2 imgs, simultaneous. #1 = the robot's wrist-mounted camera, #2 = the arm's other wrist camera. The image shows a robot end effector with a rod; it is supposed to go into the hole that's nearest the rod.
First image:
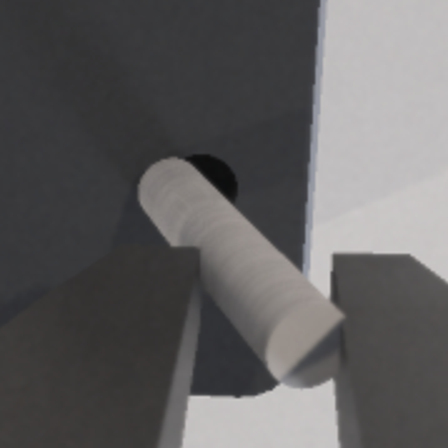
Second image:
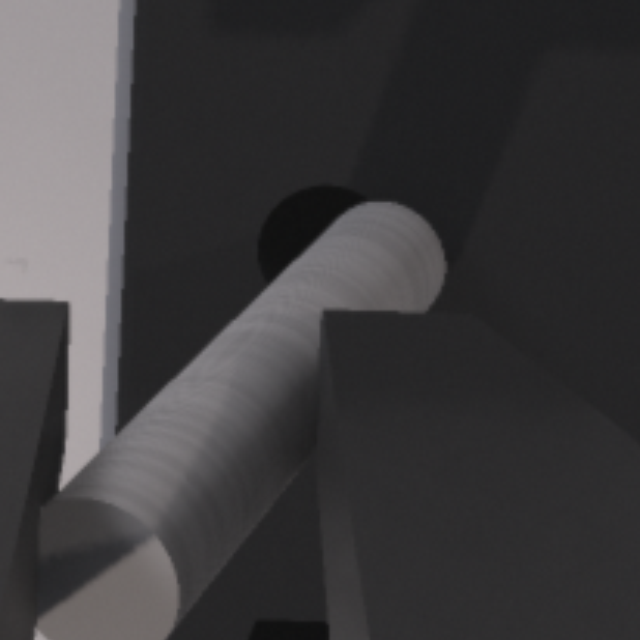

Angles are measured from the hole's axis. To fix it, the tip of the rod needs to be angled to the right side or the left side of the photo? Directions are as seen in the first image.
It needs to be angled to the right side.
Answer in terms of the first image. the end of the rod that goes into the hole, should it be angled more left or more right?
right
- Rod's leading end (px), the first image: (170, 190)
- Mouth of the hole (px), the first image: (202, 188)
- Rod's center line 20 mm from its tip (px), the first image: (226, 253)
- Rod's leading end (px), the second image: (384, 261)
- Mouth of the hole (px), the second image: (325, 249)
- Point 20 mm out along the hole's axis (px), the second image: (342, 386)
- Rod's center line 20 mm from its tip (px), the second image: (269, 388)
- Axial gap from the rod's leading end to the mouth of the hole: 1.4 mm
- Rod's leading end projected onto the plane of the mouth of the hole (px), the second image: (382, 253)
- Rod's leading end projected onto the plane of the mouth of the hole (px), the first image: (171, 186)
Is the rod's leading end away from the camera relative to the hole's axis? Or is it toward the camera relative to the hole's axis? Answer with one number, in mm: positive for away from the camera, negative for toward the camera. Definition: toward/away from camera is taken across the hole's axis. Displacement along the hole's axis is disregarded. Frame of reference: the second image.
0.8
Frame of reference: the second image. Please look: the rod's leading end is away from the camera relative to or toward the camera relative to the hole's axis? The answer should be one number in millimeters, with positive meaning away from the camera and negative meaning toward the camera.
0.8
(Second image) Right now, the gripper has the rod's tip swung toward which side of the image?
Right
